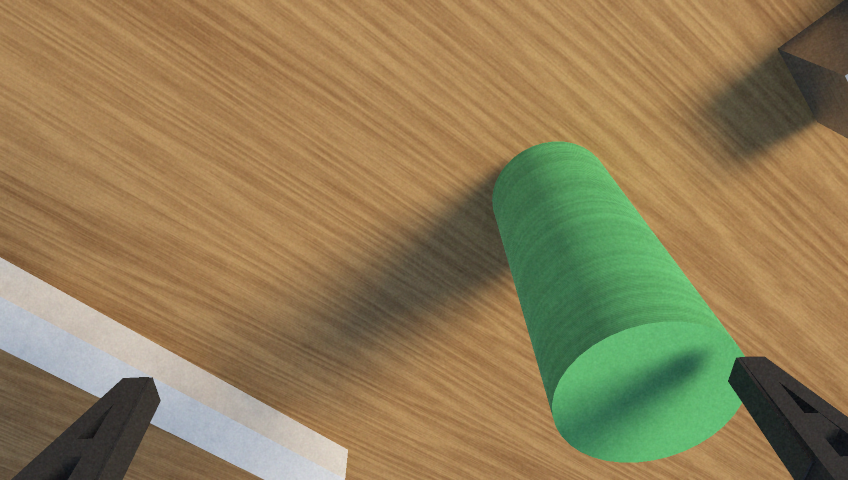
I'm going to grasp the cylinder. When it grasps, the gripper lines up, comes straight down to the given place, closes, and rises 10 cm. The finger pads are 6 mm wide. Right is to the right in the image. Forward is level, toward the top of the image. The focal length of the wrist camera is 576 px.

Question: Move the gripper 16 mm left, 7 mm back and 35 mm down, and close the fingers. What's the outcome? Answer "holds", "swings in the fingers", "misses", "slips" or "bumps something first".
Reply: bumps something first

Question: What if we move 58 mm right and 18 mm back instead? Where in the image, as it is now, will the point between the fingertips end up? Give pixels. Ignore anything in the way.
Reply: (750, 442)

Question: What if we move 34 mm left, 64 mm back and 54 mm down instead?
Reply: (320, 409)

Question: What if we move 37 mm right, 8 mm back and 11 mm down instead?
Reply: (631, 363)

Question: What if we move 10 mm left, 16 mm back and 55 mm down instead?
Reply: (394, 276)
